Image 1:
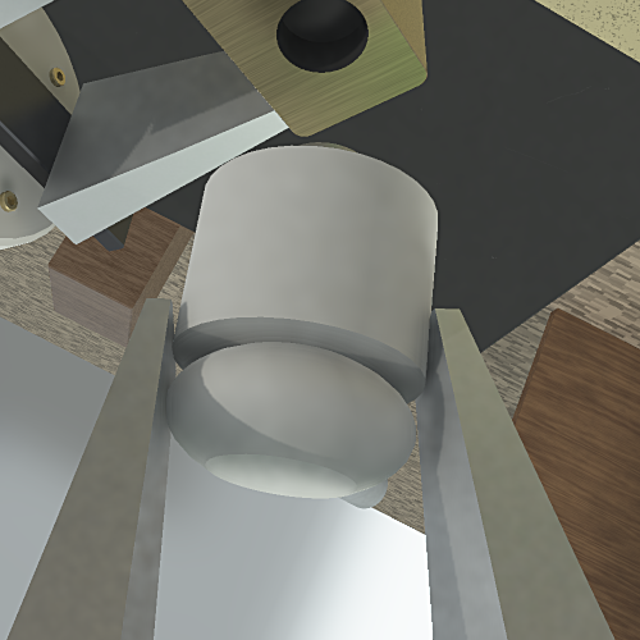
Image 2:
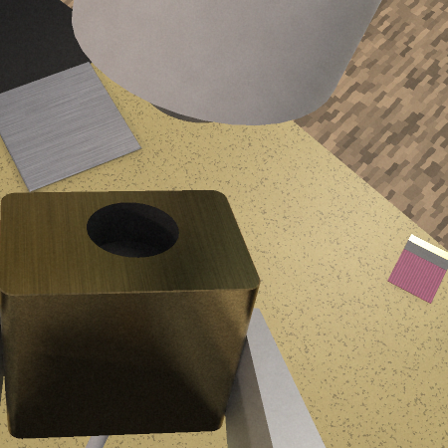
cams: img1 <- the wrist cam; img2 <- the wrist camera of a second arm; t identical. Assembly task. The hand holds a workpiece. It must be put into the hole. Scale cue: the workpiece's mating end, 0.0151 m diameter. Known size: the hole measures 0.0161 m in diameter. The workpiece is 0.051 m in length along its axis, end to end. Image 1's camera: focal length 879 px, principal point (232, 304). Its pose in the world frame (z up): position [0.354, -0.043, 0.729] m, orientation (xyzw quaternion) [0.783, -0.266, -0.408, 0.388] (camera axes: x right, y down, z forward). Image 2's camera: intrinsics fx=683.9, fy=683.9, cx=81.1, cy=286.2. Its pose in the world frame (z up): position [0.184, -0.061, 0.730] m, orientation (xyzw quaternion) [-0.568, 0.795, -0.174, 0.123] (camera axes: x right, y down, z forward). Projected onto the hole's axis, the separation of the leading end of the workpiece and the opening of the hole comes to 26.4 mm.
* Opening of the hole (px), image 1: (322, 35)
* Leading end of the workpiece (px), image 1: (325, 168)
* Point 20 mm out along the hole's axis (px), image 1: (319, 112)
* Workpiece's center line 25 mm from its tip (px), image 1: (305, 307)
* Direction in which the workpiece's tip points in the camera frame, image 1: [0.16, -0.90, 0.41]
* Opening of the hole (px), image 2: (132, 228)
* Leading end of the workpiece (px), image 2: (188, 91)
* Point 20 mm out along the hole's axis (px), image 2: (142, 123)
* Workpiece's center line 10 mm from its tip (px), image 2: (208, 29)
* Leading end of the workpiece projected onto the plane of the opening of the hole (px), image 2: (167, 236)
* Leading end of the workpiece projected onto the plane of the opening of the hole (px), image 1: (327, 64)
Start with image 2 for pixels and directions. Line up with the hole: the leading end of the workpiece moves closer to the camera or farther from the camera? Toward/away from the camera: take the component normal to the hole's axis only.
Farther
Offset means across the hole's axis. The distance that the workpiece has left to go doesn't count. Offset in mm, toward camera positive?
1.1 mm
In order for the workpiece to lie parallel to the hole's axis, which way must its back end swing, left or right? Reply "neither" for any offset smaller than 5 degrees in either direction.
Left
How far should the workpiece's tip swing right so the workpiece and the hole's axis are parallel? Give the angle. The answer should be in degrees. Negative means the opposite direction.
8.5
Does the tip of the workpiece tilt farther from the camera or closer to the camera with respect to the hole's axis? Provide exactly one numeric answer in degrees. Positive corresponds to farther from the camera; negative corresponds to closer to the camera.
9.3
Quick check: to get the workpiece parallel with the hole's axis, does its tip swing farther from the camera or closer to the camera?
Closer
